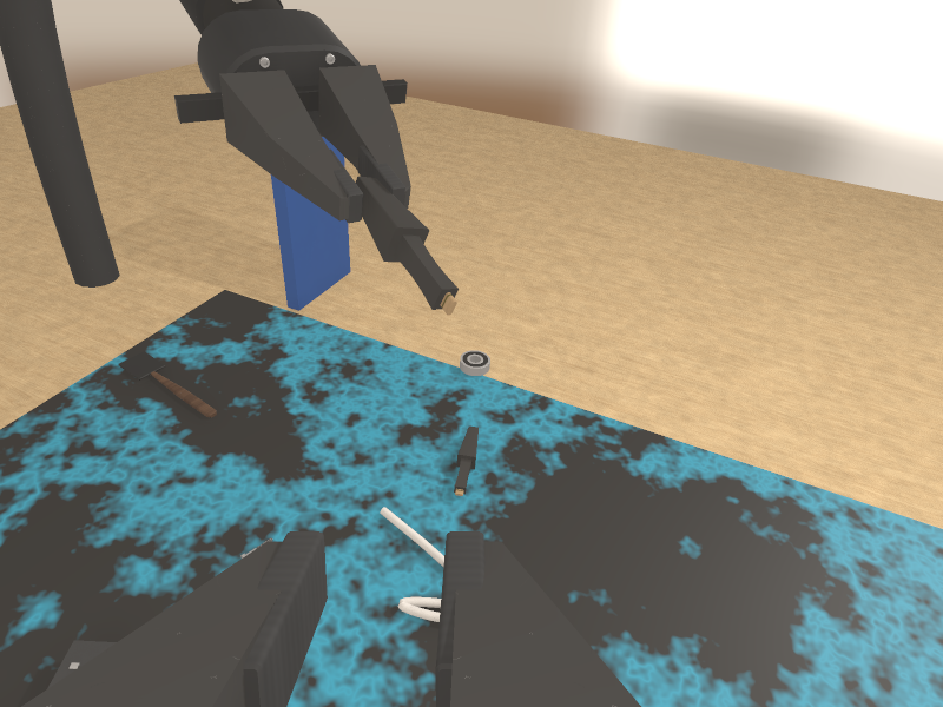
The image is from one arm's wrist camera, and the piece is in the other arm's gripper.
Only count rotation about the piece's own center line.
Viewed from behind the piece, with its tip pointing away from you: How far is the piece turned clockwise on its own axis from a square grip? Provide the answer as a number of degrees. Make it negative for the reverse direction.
-15
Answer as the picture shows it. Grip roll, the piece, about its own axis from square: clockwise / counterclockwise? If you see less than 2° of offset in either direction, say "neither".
Clockwise
